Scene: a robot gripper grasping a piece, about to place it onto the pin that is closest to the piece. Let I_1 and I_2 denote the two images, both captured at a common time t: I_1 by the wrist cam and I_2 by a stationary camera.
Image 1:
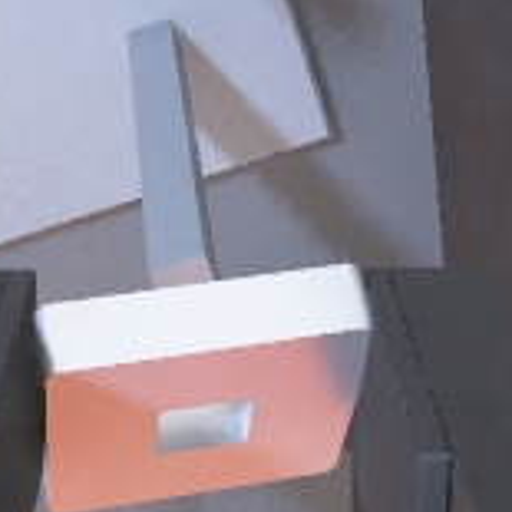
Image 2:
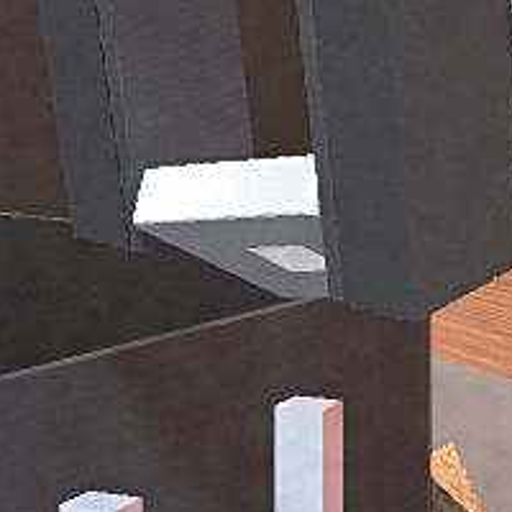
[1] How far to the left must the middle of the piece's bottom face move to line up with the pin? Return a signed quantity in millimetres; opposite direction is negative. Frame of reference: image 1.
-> -0.6

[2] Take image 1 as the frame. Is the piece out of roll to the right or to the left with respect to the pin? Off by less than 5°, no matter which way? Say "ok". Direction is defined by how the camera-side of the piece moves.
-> Right

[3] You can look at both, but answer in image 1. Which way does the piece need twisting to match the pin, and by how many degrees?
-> Counterclockwise, 19°

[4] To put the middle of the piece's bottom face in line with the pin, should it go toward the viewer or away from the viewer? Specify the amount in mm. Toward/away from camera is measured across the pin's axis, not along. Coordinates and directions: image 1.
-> Away, 3.3 mm

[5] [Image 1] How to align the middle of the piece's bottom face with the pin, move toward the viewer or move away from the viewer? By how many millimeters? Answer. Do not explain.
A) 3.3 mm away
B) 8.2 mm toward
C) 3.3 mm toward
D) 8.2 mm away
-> A

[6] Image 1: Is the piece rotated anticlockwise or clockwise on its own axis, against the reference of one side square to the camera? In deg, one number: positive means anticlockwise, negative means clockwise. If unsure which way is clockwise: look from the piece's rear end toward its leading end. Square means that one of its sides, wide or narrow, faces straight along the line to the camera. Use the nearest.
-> -10

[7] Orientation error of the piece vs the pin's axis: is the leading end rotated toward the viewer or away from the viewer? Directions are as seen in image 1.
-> Toward

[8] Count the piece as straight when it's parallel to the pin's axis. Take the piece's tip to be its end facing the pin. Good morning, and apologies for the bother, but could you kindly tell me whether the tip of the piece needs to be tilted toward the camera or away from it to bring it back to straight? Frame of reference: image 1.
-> Away

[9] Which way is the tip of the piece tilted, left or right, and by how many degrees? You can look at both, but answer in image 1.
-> Left, 5 degrees

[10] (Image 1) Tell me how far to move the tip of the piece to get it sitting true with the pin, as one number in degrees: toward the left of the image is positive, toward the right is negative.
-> -5°
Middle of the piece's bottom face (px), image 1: (189, 363)
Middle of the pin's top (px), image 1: (186, 286)
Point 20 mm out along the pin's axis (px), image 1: (200, 400)
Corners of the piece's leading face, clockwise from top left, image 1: (33, 304), (360, 259), (317, 411), (39, 454)
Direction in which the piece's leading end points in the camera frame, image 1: [-0.21, -0.82, 0.53]
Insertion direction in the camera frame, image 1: [-0.09, -0.52, 0.85]
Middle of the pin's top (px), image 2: (309, 403)
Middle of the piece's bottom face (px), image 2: (296, 258)
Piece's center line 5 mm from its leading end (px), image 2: (304, 219)
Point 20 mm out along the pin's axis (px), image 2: (309, 241)
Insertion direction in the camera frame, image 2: [0.02, 0.99, 0.14]
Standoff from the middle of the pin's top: 18.3 mm
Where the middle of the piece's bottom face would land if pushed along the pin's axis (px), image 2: (296, 408)
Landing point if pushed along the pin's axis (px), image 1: (177, 261)

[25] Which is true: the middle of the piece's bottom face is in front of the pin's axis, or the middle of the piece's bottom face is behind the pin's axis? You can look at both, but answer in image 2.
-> In front

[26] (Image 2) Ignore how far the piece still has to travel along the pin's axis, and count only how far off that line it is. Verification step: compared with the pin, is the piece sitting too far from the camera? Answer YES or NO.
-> NO
